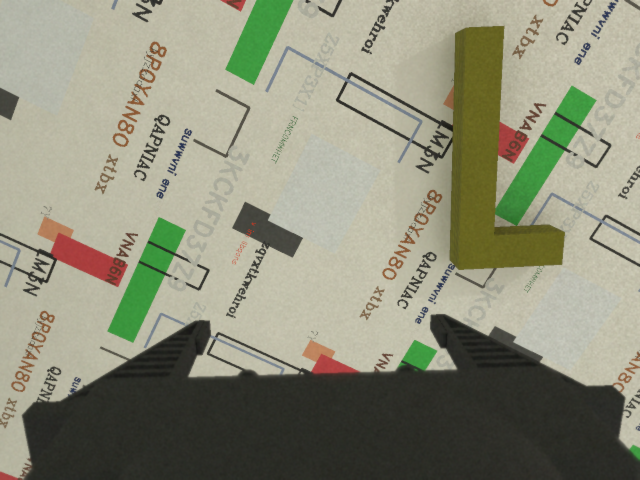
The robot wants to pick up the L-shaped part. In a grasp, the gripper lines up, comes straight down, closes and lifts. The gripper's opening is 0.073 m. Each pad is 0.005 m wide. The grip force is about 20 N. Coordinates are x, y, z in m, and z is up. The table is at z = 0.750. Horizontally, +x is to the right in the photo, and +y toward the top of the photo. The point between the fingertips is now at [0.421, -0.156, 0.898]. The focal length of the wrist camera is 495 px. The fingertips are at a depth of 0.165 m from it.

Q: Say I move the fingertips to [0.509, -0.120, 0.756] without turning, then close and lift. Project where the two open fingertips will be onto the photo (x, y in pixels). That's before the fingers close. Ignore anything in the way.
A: [400, 166] and [522, 164]

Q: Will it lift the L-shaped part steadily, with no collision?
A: Yes
